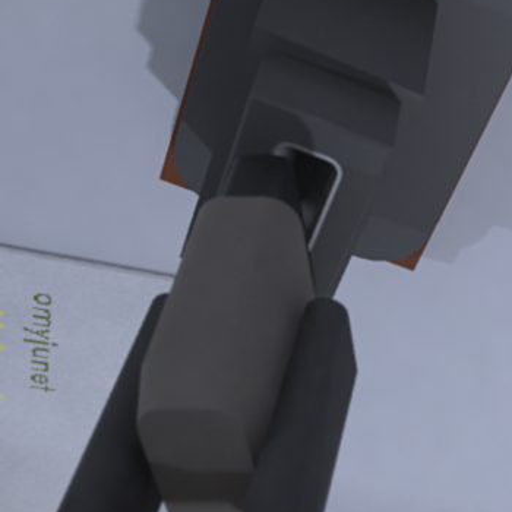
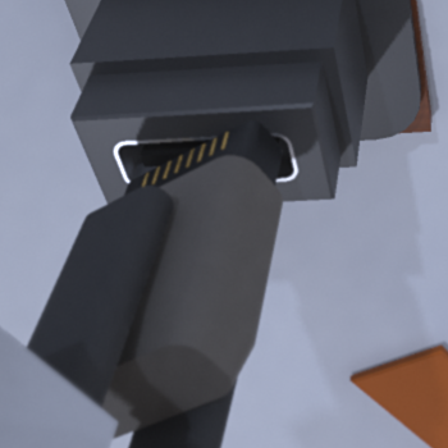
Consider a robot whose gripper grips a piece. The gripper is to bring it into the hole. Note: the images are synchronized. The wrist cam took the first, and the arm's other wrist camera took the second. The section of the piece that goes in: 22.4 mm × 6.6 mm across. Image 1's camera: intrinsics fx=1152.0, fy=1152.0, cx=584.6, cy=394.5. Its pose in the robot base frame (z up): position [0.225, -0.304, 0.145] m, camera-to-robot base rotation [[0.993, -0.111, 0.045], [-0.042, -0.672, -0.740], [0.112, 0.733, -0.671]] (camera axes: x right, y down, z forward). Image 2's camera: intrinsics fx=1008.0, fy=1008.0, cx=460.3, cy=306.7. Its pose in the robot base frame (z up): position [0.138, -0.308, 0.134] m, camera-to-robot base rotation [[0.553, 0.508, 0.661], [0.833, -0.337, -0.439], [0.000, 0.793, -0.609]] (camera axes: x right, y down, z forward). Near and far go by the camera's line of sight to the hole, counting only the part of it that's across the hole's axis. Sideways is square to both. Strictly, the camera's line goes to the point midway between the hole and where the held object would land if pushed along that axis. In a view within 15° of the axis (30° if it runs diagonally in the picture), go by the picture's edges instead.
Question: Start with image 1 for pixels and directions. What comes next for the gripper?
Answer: Twist the piece 25 degrees clockwise, as seen from its tail end. Then guide it straight in.

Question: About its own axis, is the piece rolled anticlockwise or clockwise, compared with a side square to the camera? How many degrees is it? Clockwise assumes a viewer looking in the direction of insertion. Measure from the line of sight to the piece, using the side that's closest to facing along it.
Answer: 21 degrees anticlockwise

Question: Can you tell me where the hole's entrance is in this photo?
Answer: x=281, y=229

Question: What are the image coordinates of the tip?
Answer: x=279, y=236

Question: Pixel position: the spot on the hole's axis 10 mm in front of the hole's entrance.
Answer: x=266, y=283

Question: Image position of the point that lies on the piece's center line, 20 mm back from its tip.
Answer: x=246, y=353

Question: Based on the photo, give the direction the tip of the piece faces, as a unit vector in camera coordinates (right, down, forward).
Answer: [-0.02, -0.70, 0.71]

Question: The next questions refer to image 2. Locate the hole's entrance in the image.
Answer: x=206, y=161

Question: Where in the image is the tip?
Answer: x=204, y=167

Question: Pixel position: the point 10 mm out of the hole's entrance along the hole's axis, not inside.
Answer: x=192, y=211

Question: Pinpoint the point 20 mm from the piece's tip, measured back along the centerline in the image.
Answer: x=173, y=274

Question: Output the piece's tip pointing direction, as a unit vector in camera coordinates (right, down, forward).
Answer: [0.01, -0.73, 0.69]

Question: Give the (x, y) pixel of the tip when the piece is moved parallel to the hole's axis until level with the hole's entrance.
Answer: x=206, y=161

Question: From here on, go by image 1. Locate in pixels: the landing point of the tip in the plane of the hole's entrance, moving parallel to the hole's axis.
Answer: x=281, y=229

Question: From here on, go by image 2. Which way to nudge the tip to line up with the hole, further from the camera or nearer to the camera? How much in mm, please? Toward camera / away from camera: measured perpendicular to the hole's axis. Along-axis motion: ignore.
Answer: 0 mm
